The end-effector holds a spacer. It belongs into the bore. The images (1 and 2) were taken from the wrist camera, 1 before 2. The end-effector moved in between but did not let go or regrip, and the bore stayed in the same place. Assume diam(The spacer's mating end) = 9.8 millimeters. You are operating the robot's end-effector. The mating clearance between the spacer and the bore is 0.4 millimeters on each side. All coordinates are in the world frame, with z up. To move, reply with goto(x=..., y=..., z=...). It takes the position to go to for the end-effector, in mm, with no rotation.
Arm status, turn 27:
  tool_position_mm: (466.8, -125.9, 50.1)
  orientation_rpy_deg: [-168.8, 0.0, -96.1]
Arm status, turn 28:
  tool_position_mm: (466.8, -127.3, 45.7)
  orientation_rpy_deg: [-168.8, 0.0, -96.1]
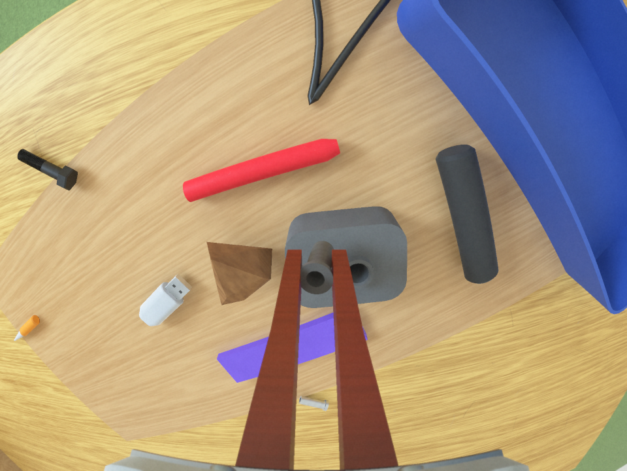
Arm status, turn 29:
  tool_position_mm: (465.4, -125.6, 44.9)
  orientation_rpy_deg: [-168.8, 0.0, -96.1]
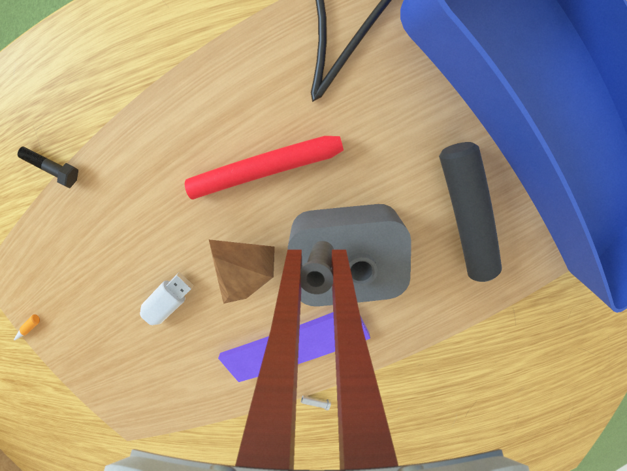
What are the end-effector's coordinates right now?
(465.4, -125.6, 44.9)
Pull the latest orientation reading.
[-168.8, 0.0, -96.1]
